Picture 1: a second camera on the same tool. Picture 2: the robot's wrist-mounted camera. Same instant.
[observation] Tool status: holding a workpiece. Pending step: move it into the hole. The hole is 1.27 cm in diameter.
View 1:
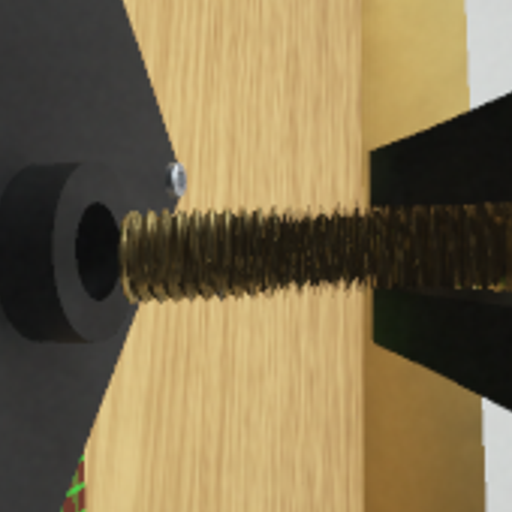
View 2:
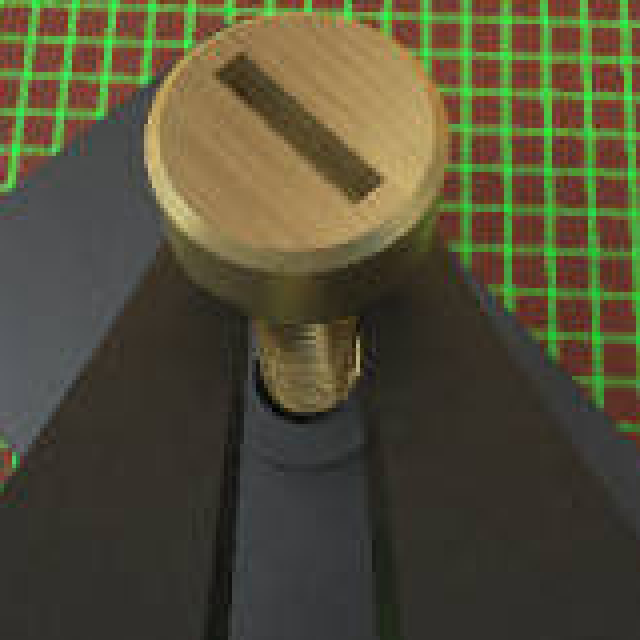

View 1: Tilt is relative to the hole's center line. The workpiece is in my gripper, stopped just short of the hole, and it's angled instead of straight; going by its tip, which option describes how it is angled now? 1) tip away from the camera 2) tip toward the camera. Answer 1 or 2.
2
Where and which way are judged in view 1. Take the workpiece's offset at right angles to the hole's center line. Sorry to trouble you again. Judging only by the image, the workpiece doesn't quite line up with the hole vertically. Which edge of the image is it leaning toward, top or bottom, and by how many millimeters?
Bottom, 0.9 mm
